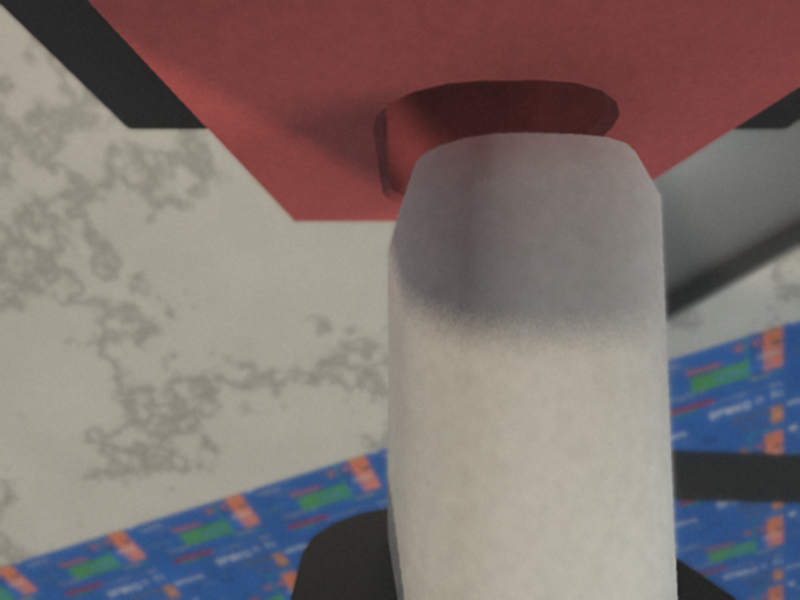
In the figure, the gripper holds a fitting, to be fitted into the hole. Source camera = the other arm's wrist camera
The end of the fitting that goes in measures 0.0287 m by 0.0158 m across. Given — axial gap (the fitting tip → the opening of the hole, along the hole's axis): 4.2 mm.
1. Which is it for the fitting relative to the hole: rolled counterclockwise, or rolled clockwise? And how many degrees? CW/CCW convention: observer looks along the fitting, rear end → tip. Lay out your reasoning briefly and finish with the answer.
Across its tip, its midline runs from (404, 195) to (577, 199)
Matched to the hole, that would run from (404, 197) to (580, 196)
So it's rolled about 5° clockwise
=> 5 degrees clockwise
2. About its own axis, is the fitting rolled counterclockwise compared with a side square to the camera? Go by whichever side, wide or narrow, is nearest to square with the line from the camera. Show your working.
Across its tip, its midline runs from (404, 195) to (577, 199)
Square to the camera, that would run from (405, 201) to (584, 192)
So it's rolled about 15° clockwise
=> No
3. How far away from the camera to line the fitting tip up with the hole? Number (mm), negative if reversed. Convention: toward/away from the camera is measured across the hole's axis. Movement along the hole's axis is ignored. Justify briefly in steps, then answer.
Tip at (492, 197), hole at (476, 165)
Gap along the axis ≈ 4.2 mm
Pushed straight in, it lands at (491, 145)
Its miss has a component of 19.1 px closer to the camera
Scale that way ≈ 4.1 px/mm
Offset = 19.1 / 4.1 = 4.7 mm
=> 4.7
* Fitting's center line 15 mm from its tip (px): (495, 386)
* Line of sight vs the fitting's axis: 75 degrees
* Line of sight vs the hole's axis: 71 degrees
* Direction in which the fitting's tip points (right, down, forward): [0.00, -1.00, 0.07]
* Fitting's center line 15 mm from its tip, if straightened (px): (495, 386)
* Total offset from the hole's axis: 4.8 mm
